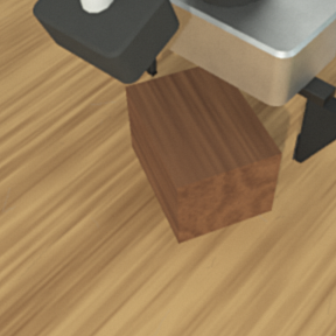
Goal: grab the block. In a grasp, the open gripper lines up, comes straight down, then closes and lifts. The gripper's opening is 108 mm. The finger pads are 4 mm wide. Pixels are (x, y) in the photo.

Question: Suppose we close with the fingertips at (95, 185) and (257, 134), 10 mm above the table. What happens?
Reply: It's held firmly, and lifts cleanly.
